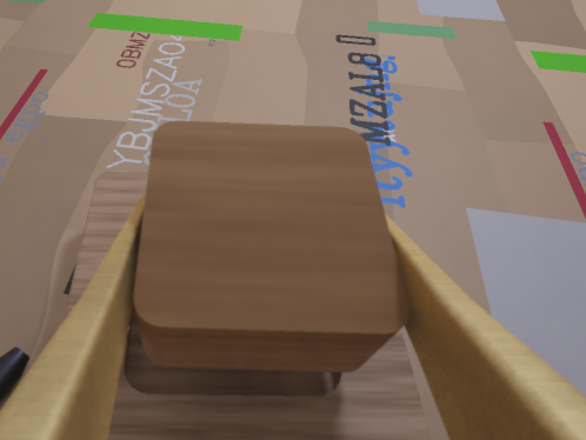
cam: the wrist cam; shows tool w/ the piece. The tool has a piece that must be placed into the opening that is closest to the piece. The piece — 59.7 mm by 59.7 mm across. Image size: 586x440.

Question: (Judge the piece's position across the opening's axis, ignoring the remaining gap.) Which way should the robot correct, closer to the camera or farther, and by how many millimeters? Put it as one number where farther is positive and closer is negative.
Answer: -1.7 mm
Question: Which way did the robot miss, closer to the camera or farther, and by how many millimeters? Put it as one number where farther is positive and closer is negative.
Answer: +1.7 mm
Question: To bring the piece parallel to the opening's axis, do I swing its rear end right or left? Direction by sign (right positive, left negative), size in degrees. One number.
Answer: -3.1
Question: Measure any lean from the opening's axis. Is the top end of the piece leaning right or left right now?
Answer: Right
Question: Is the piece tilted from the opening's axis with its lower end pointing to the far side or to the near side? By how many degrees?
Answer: Far side, 3.6°
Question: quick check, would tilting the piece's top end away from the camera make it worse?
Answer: no
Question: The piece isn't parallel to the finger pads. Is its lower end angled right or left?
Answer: Left
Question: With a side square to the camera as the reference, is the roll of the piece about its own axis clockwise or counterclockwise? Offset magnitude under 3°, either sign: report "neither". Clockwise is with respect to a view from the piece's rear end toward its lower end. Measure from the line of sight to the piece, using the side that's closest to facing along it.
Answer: Counterclockwise
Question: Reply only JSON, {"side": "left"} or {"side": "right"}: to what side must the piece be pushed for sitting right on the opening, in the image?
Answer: {"side": "left"}
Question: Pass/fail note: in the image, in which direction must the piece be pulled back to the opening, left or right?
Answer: Left
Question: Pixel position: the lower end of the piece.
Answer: (251, 265)
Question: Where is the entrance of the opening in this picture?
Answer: (230, 292)
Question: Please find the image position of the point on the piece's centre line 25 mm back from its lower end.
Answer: (262, 220)
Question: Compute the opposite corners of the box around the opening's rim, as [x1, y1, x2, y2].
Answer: [120, 214, 346, 397]
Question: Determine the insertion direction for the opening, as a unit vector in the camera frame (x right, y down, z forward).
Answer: [0.01, 0.66, 0.75]
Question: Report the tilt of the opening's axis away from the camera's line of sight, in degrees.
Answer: 27.9°
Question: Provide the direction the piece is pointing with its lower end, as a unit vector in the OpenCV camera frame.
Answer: [-0.04, 0.60, 0.80]
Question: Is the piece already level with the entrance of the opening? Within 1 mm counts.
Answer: No
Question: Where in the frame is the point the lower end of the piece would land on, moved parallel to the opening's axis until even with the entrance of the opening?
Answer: (248, 289)
